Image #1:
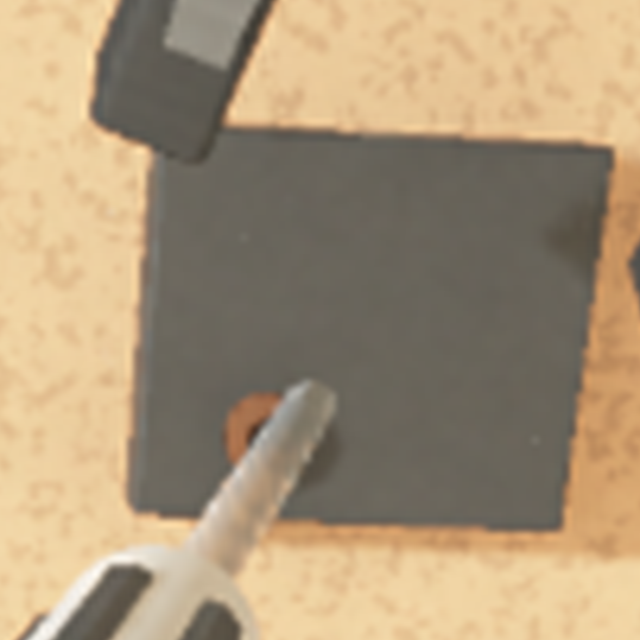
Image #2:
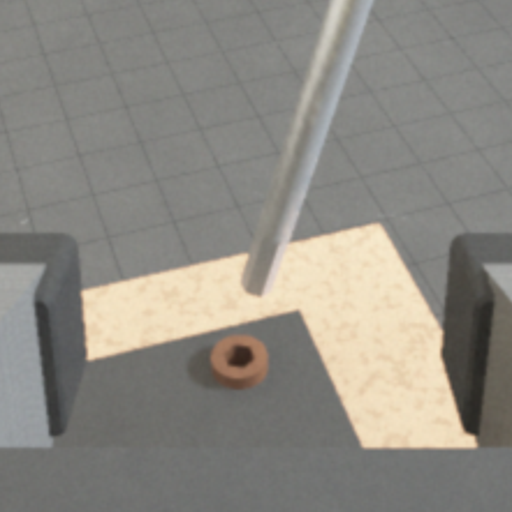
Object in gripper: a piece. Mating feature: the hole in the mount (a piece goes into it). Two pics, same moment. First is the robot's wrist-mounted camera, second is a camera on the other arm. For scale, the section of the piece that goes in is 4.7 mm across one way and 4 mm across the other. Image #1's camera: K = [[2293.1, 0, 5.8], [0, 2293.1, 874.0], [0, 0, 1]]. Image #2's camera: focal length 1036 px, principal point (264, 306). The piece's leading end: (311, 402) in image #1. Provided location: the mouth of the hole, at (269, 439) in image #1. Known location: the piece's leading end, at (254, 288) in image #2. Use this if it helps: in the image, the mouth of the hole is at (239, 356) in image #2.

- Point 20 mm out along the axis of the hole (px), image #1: (302, 477)
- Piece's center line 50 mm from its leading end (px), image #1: (235, 522)
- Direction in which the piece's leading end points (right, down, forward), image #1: [0.24, -0.37, 0.90]
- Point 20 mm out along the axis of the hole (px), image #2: (235, 269)
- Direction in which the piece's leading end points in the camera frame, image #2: [-0.25, 0.73, 0.63]
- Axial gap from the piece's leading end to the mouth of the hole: 23.9 mm
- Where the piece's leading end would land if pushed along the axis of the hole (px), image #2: (257, 393)
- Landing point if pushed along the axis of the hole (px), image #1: (270, 363)

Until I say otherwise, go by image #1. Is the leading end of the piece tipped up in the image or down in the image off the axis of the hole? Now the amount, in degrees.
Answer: Up, 1°

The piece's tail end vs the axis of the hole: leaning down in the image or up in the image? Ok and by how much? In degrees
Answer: Down, 1°

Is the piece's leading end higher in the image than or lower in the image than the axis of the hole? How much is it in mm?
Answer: Higher, 8.1 mm

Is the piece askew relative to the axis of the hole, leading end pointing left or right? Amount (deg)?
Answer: Right, 17°

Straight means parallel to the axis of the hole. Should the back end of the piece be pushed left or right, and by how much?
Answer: Right, 17°

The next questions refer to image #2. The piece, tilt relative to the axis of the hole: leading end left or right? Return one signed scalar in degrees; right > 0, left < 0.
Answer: -16

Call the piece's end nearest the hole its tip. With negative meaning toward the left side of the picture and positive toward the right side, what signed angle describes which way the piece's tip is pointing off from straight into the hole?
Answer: -16°

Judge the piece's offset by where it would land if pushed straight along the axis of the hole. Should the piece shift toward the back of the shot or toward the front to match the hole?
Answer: Toward the back

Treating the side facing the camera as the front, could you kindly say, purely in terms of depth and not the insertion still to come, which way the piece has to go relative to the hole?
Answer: Toward the back
